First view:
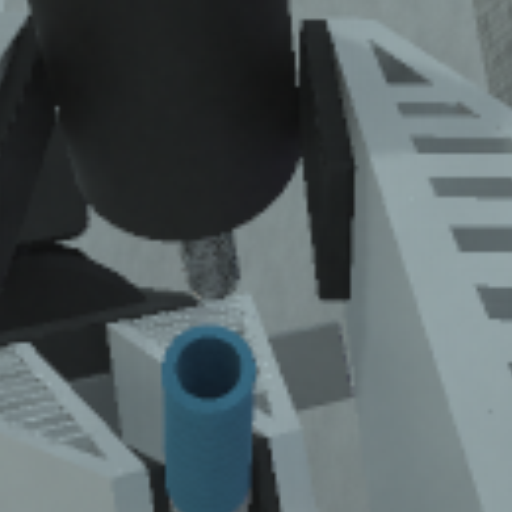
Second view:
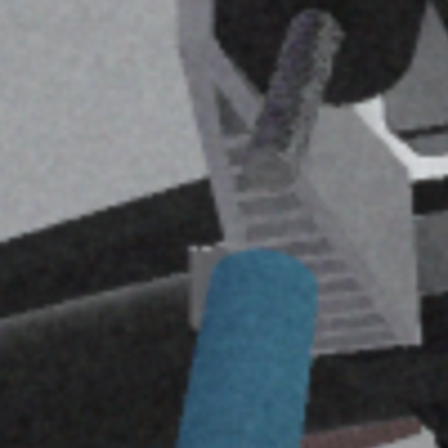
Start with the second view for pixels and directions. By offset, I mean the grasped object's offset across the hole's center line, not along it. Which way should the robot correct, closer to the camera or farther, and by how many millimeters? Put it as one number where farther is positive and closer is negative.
+2.0 mm
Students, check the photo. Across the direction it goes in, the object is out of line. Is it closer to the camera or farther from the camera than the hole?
Closer
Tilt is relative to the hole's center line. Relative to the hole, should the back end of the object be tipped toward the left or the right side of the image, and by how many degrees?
Toward the left side, 7 degrees
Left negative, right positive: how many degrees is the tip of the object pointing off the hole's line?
-7°
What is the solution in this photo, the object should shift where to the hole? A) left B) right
B
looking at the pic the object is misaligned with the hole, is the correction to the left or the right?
to the right
